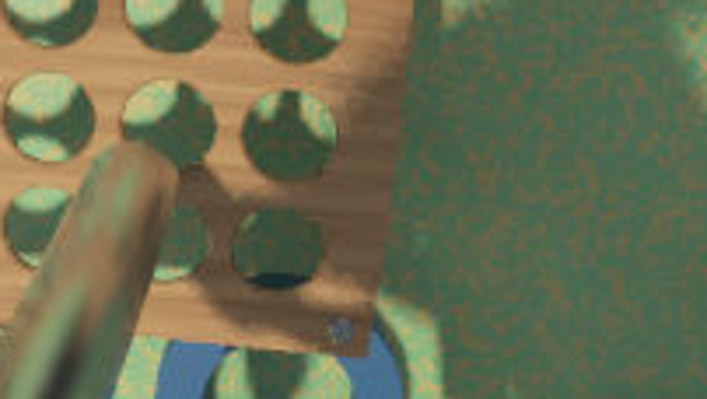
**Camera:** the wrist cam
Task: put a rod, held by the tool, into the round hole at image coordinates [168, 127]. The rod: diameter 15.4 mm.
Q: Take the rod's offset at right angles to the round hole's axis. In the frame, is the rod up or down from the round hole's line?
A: It's down from the line in the frame.
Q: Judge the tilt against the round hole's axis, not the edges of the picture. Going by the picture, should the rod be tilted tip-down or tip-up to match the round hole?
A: tip-down
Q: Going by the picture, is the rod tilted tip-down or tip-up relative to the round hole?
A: tip-up
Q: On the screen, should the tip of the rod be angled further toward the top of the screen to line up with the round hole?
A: No
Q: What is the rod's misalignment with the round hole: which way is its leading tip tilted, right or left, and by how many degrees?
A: Right, 4 degrees
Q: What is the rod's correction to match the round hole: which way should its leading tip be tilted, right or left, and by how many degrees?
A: Left, 4 degrees
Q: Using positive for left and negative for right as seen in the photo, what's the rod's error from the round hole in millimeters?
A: +5 mm
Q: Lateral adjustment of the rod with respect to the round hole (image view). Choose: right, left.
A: Right
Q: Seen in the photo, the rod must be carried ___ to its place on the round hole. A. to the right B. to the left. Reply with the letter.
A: A
